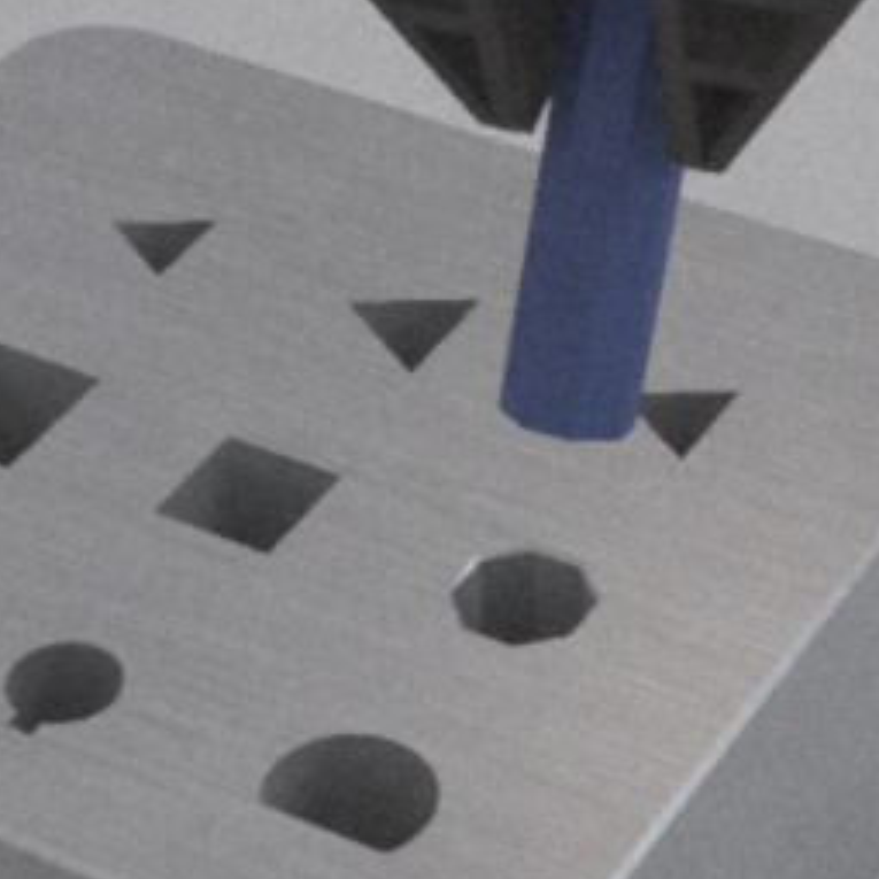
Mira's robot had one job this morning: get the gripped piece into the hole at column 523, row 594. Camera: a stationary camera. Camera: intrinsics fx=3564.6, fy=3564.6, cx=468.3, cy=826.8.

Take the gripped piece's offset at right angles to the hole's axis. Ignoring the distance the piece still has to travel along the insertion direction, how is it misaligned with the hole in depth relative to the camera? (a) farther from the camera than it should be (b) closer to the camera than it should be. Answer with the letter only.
b
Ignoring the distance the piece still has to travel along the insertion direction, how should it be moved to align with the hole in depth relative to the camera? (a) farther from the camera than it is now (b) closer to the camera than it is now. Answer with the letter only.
a
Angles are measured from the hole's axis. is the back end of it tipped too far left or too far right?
right
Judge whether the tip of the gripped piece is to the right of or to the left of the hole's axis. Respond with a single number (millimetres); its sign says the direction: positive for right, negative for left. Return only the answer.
4
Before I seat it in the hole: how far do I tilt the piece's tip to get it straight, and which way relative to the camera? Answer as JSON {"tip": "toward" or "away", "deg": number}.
{"tip": "away", "deg": 19}
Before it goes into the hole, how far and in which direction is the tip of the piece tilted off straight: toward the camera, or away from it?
19° toward the camera
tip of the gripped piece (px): (566, 417)
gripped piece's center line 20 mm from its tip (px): (612, 167)
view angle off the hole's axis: 49°
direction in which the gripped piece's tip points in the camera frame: [-0.16, 0.89, 0.44]
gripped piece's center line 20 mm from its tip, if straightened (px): (562, 202)
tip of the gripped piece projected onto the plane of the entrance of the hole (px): (572, 680)
